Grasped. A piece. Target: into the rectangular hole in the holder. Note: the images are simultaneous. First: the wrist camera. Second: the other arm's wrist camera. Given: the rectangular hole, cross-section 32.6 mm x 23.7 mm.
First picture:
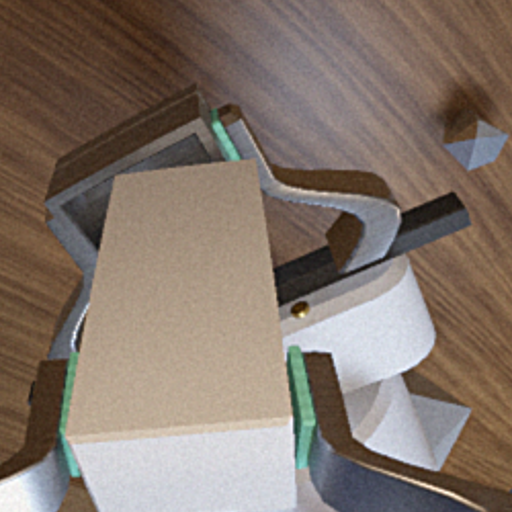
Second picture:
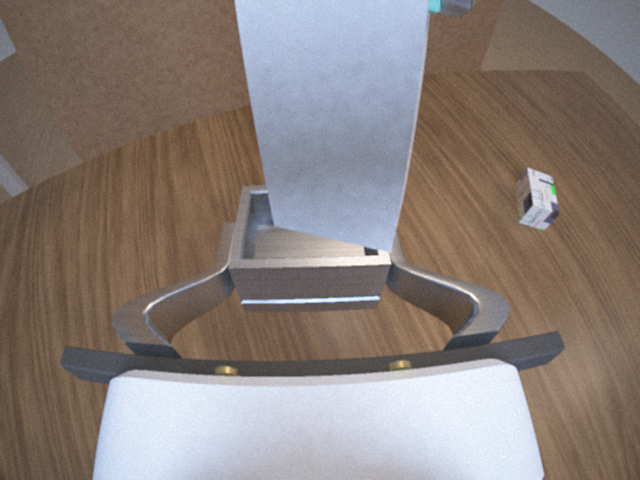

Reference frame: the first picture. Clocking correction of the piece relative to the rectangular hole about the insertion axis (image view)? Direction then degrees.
CCW 21.0 deg
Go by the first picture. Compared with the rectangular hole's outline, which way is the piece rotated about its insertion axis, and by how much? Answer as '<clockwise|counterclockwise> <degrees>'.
clockwise 21.0
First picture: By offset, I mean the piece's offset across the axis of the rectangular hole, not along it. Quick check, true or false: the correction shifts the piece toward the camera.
False
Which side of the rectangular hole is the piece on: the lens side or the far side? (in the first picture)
the lens side
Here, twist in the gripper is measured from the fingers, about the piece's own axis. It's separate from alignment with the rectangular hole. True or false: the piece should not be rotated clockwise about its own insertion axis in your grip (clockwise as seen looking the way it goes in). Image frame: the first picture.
False
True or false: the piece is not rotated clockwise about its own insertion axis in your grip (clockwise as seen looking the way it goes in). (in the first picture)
True
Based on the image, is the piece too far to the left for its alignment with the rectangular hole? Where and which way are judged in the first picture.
No
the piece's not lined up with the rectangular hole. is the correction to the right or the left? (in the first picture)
to the left
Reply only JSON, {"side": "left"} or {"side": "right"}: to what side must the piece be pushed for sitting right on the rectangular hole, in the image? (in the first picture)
{"side": "left"}
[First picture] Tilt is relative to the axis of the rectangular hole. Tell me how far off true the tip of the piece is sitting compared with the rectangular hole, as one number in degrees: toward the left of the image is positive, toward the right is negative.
-2.3°
